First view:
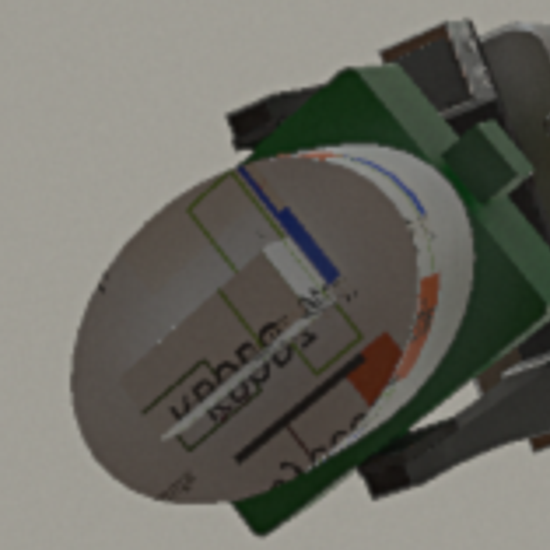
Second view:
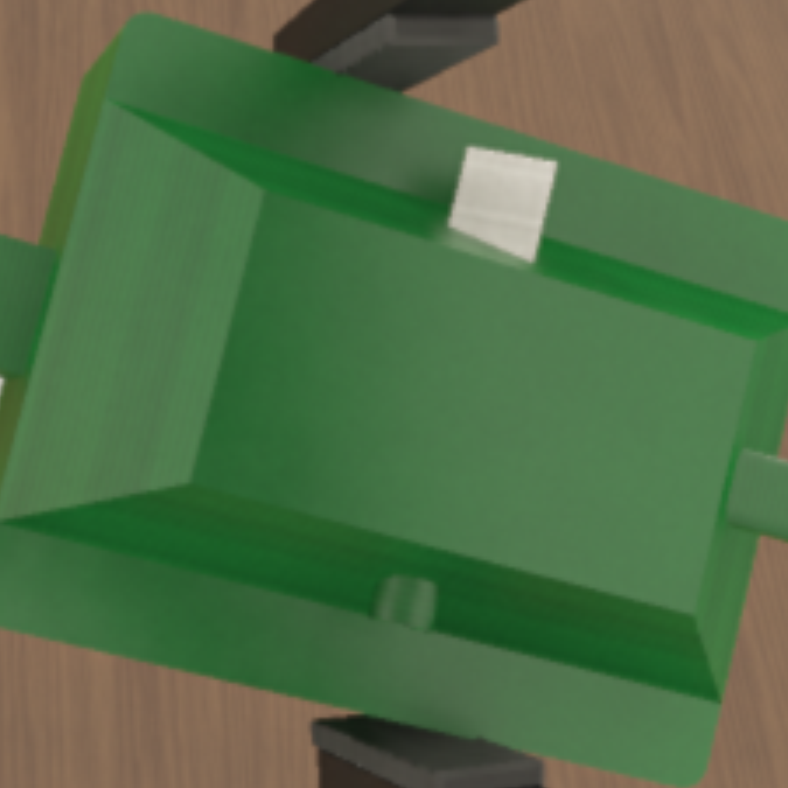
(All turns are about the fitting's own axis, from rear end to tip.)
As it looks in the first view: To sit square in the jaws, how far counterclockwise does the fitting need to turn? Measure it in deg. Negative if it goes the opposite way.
-18.4

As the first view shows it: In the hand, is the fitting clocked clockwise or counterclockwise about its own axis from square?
Counterclockwise

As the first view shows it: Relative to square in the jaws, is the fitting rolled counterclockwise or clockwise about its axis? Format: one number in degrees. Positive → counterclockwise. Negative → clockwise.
+18.4

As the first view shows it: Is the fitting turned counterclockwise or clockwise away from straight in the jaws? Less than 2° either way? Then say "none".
Counterclockwise
